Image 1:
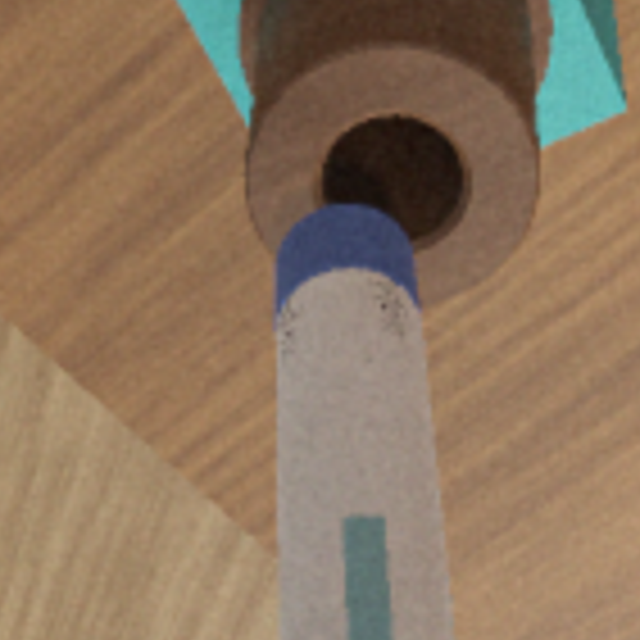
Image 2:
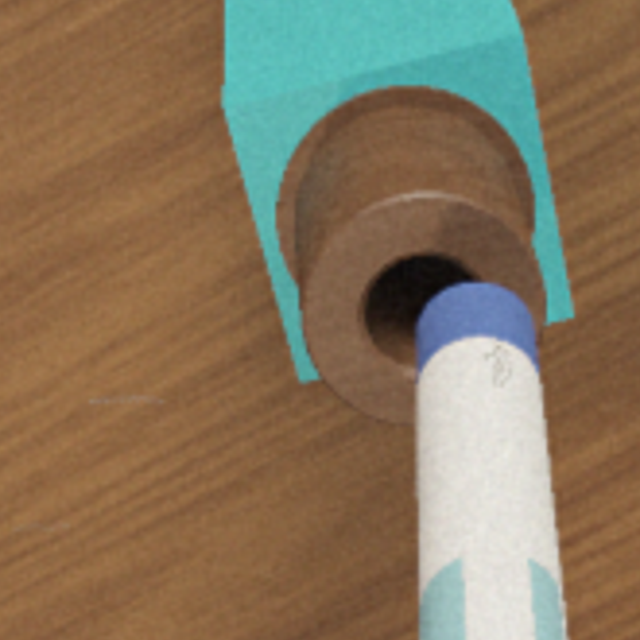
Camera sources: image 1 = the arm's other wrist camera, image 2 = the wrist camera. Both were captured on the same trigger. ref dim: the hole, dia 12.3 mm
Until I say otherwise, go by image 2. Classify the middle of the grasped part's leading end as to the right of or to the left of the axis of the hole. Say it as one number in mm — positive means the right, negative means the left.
4.6
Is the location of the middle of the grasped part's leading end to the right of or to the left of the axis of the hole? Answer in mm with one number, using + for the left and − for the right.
-4.6
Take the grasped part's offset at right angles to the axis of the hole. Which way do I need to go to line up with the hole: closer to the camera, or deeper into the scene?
Deeper into the scene.
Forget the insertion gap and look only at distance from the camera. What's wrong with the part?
Too close to the camera.
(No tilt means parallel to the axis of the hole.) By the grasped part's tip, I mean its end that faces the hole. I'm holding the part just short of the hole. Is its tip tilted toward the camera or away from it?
Toward the camera.
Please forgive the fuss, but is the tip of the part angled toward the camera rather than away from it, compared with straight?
Yes
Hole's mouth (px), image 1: [391, 185]
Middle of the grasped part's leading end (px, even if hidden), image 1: [344, 264]
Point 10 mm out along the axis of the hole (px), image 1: [390, 246]
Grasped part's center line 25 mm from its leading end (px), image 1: [353, 415]
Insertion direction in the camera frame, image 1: [0.05, -0.72, 0.70]
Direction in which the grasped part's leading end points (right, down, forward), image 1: [0.00, -0.66, 0.75]
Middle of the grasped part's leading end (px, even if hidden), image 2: [475, 333]
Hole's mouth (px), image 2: [424, 315]
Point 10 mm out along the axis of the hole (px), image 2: [432, 356]
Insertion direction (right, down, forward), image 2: [-0.07, -0.61, 0.79]
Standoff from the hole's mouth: 8.4 mm
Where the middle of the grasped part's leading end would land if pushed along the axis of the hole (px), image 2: [467, 299]
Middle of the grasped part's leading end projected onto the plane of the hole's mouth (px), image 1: [346, 213]
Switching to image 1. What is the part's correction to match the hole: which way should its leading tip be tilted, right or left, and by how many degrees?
Right, 2.8 degrees
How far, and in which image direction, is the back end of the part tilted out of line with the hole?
2.8° to the right
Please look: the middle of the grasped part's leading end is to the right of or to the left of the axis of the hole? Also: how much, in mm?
Left, 3.8 mm
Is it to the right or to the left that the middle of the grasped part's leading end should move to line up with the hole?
Right
